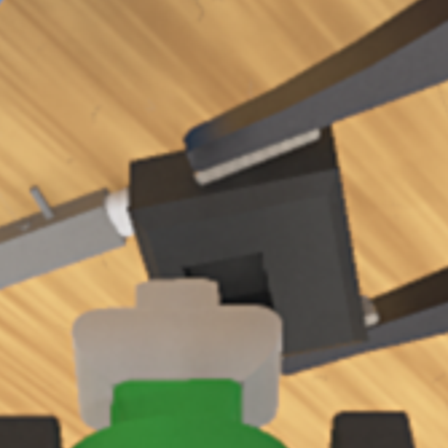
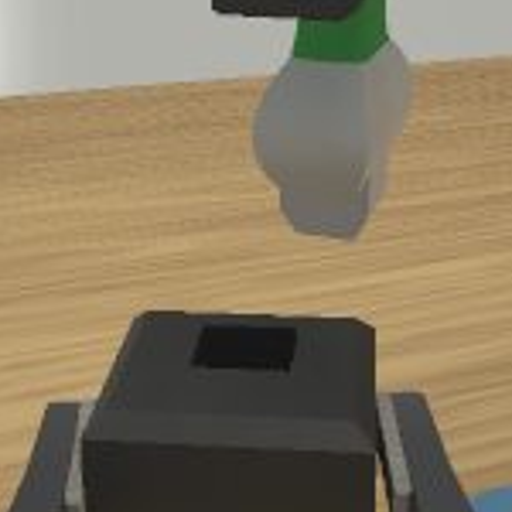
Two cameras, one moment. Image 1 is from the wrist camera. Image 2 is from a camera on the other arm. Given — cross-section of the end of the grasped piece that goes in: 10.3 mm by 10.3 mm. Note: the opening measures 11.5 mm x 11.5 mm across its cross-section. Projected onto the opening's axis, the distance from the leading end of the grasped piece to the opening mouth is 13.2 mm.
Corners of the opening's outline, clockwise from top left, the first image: (182, 268), (261, 253), (275, 316), (200, 330)
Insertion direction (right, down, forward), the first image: [-0.02, -0.69, 0.72]
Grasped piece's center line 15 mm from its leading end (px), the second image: (338, 105)
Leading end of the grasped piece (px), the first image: (177, 301)
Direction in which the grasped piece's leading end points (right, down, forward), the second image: [-0.03, 0.96, 0.29]
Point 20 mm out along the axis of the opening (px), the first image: (234, 382)
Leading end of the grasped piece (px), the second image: (332, 227)
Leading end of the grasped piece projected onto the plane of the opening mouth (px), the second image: (330, 329)
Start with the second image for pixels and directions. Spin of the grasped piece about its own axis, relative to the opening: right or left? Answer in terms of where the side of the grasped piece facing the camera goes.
Left
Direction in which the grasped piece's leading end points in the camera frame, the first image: [-0.03, -0.67, 0.74]
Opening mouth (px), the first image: (229, 292)
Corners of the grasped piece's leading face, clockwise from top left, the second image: (312, 214), (367, 221), (354, 241), (296, 233)
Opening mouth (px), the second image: (245, 346)
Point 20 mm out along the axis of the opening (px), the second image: (245, 184)
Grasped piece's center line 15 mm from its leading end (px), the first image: (178, 371)
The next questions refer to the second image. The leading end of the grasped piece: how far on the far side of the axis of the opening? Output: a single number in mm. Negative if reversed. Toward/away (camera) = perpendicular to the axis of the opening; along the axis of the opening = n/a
4.8
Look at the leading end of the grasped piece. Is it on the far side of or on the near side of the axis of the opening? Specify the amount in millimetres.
Far side, 4.8 mm
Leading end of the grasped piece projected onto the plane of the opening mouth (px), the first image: (177, 244)
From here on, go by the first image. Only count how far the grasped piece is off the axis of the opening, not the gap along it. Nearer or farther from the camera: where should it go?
farther
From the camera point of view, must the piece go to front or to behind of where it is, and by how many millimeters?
To behind, 8.5 mm
